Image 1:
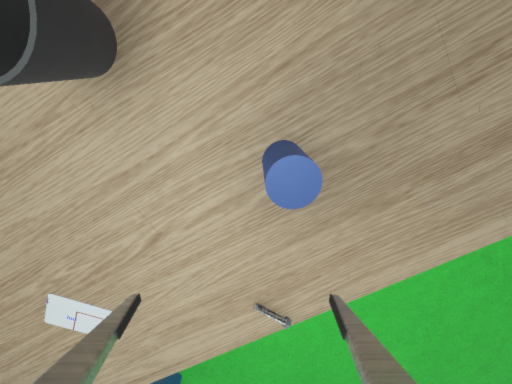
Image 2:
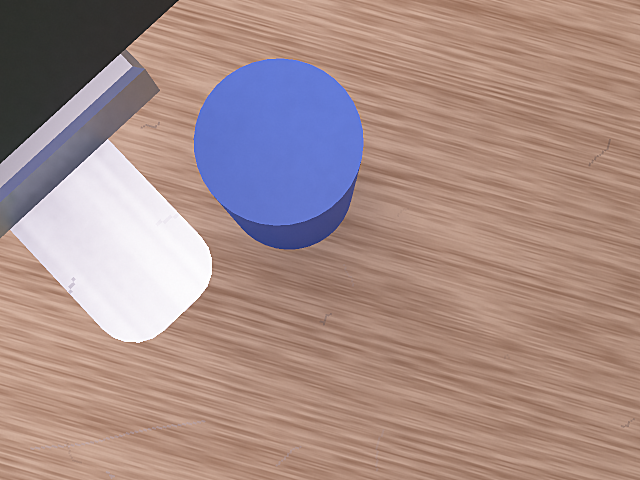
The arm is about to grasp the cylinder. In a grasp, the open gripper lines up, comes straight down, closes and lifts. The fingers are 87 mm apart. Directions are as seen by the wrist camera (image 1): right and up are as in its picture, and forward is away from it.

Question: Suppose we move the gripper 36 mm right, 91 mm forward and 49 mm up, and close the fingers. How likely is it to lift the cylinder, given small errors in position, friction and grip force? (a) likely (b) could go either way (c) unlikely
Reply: c
